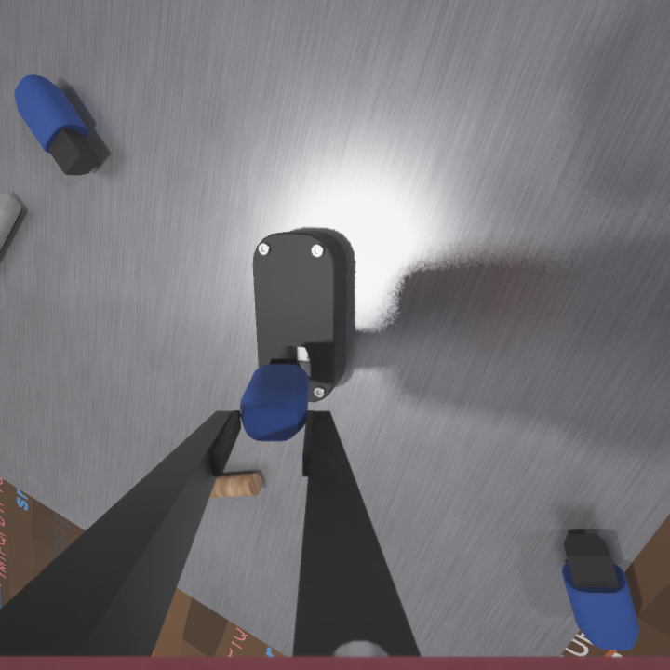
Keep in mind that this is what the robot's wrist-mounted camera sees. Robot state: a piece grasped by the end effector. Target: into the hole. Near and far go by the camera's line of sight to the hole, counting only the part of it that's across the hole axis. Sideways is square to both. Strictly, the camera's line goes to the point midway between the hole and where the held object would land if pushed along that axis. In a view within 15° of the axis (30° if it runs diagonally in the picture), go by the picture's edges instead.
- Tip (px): (284,371)
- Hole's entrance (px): (293,360)
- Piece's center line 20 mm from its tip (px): (277,396)
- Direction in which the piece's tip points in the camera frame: [0.00, -0.26, 0.97]
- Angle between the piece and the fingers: 0.0 degrees
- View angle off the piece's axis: 21.9 degrees
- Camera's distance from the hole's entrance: 14.5 cm
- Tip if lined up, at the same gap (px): (284,367)
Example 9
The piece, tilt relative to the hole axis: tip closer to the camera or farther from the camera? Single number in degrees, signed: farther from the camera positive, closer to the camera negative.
16.4
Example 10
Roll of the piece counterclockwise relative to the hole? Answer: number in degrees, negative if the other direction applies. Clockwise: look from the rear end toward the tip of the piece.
0.0
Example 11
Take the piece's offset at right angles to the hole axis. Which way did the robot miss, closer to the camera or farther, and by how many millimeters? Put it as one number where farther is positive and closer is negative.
+1 mm
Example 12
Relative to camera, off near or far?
Far
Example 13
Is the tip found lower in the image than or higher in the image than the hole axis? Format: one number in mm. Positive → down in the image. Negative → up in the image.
1
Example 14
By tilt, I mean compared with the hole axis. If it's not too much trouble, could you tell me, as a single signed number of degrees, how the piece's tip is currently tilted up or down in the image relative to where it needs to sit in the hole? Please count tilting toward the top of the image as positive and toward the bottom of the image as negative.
+12.2°
